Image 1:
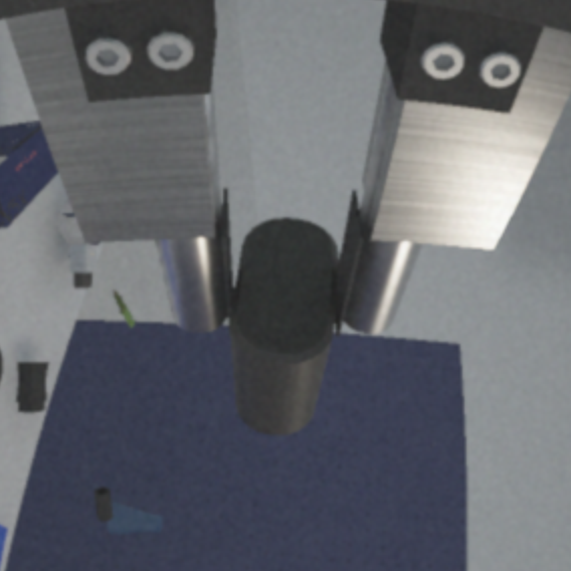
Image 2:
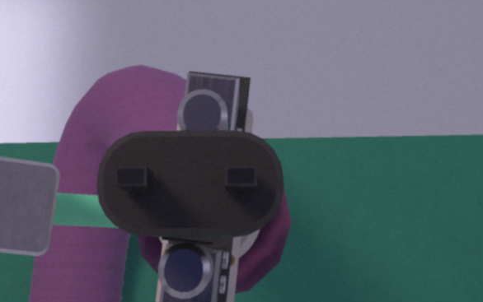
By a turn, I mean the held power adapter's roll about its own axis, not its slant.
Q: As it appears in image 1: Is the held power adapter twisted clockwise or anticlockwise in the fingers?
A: clockwise
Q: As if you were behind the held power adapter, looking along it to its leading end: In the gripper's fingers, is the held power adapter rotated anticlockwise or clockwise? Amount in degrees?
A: 7° clockwise
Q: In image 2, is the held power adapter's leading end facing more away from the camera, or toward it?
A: toward
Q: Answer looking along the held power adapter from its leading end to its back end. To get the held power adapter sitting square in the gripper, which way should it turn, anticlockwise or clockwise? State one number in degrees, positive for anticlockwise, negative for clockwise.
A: -7
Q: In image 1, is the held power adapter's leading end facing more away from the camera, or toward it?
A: away
